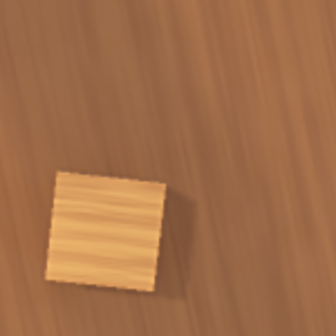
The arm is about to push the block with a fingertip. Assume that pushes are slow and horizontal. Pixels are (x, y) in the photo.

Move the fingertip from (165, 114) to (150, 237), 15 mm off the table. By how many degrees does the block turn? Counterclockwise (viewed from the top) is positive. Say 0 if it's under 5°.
-44
